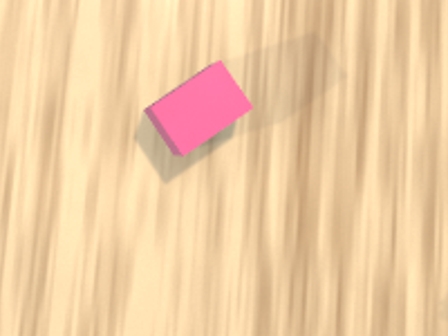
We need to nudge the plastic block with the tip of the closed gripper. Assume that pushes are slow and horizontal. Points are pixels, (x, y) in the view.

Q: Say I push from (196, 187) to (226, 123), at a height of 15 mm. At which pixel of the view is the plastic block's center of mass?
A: (196, 108)

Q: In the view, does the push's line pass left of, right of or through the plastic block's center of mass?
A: Right of it

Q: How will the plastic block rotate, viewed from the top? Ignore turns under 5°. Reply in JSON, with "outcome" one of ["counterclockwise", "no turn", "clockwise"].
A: {"outcome": "counterclockwise"}
